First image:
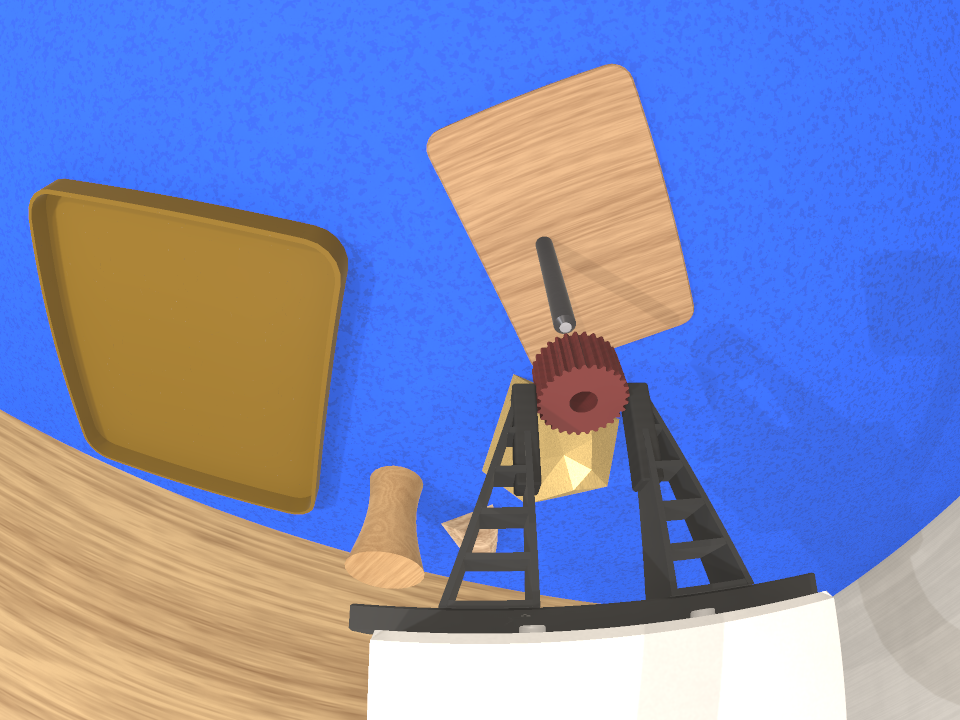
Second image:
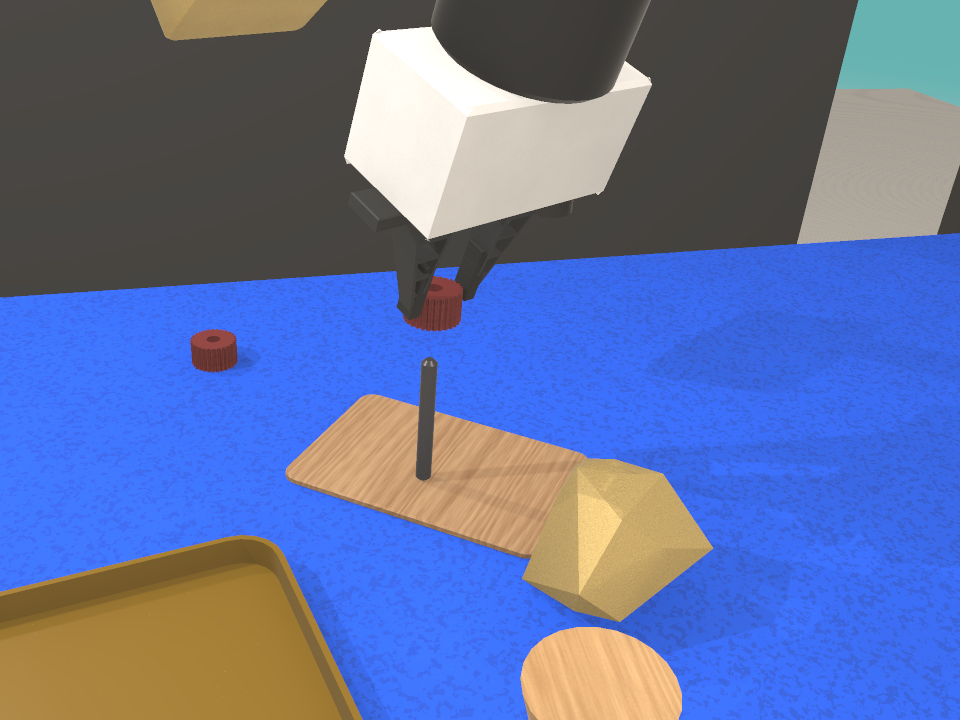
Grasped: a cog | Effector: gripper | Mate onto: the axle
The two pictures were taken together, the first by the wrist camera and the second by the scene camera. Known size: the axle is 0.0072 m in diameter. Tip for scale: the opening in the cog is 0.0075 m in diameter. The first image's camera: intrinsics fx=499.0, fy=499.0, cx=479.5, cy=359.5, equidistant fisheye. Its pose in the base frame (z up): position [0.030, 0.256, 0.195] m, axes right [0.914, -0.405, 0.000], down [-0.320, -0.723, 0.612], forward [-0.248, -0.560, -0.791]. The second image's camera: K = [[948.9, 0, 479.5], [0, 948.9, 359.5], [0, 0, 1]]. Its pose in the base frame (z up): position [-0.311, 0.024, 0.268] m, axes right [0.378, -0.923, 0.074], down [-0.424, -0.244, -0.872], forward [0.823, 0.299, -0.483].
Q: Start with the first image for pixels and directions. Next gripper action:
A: It's lined up and straight, so slide it straight on.
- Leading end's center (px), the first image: [575, 367]
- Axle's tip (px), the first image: [565, 327]
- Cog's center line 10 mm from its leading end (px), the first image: [581, 391]
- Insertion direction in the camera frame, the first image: [0.00, -0.61, 0.79]
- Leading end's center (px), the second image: [432, 318]
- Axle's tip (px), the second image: [429, 359]
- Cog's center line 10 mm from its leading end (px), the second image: [433, 296]
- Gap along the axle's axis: 19.8 mm
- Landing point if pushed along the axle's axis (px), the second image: [429, 359]
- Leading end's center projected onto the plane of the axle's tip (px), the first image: [565, 327]
